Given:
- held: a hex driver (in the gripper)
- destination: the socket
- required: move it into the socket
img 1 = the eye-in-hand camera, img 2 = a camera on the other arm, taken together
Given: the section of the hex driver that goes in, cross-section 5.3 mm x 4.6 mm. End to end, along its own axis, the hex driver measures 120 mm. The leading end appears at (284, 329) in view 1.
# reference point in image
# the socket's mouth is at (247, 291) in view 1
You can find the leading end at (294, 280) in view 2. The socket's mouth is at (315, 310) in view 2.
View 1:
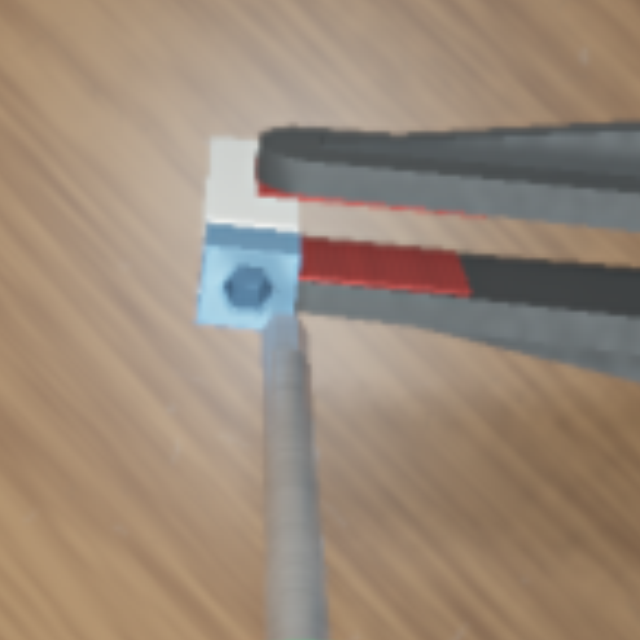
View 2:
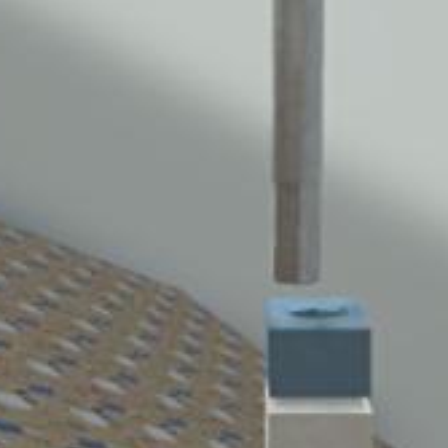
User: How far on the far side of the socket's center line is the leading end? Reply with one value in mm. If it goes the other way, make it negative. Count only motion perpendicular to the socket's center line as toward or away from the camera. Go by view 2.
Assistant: -4.7

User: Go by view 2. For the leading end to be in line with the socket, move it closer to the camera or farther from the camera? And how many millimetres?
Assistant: 4.7 mm farther

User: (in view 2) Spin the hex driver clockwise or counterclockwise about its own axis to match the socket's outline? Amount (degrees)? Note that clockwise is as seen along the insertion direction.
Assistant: 5.8° clockwise

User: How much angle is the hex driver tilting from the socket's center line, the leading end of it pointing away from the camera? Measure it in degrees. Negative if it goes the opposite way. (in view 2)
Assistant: -0.2
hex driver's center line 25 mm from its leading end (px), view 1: (289, 438)
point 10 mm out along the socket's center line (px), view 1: (247, 329)
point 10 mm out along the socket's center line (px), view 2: (315, 215)
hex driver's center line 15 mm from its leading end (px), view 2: (296, 131)
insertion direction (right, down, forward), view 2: [0.00, 1.00, -0.01]
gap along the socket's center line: 4.1 mm
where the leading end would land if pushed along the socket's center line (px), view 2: (294, 321)
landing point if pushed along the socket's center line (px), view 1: (283, 314)
